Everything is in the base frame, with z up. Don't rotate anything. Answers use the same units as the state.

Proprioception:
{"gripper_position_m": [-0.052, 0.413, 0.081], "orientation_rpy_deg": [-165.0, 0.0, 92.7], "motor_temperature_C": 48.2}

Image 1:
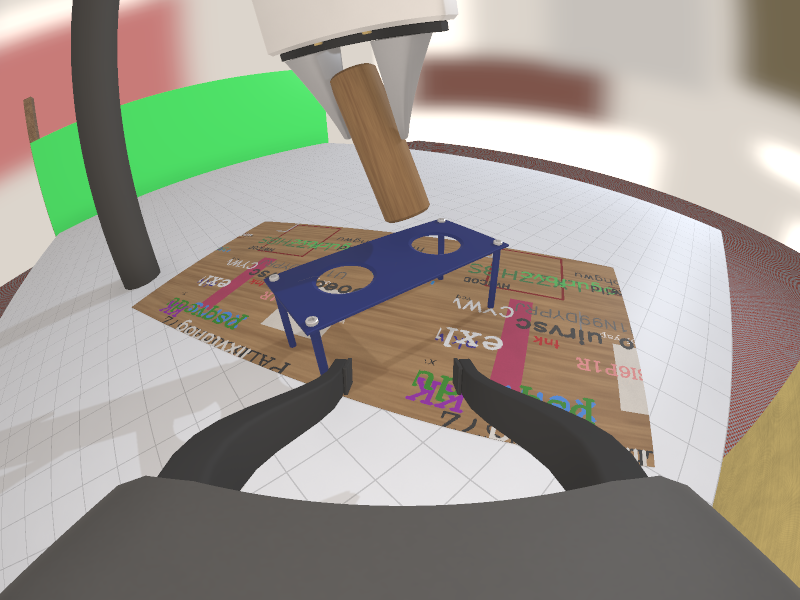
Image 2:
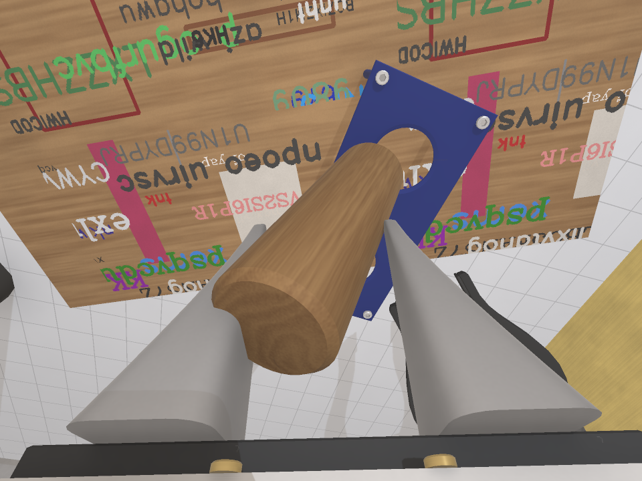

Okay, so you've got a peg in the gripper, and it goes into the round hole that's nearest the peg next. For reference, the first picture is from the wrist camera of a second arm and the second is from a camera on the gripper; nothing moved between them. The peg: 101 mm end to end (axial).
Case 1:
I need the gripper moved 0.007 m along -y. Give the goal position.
[-0.052, 0.406, 0.081]

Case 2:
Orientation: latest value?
[-165.0, 0.0, 92.7]
